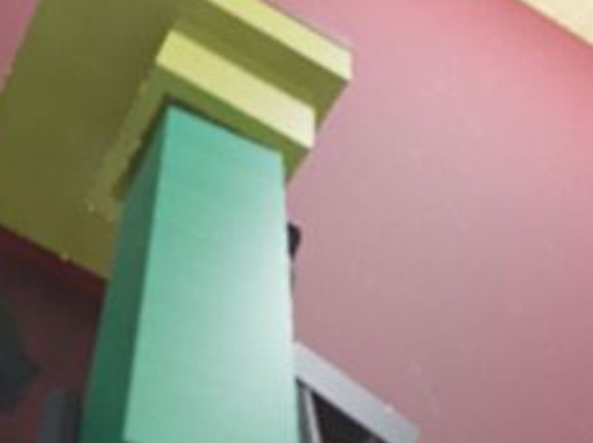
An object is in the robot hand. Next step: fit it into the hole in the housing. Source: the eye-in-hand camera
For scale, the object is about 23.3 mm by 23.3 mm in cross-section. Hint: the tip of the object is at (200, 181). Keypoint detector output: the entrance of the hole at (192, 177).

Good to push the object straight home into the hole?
Not yet. Swing the object's rear end 6 degrees left and 5 degrees to the near side, pivoting on its tip. Roll it 3 degrees clockwise, as seen from its rear end. Shift the object 1.6 mm left and 5.2 mm to the far side. Then slide it straight in.
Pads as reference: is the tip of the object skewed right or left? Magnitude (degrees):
4 degrees right
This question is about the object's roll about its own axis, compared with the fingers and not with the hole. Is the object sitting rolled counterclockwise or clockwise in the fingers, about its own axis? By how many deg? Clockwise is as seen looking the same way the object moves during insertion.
25 degrees clockwise
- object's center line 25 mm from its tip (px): (195, 250)
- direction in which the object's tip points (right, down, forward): [0.07, -0.62, 0.78]
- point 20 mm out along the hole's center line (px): (180, 217)
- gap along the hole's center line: 12.8 mm
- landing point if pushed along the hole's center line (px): (206, 157)
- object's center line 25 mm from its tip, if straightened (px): (184, 235)
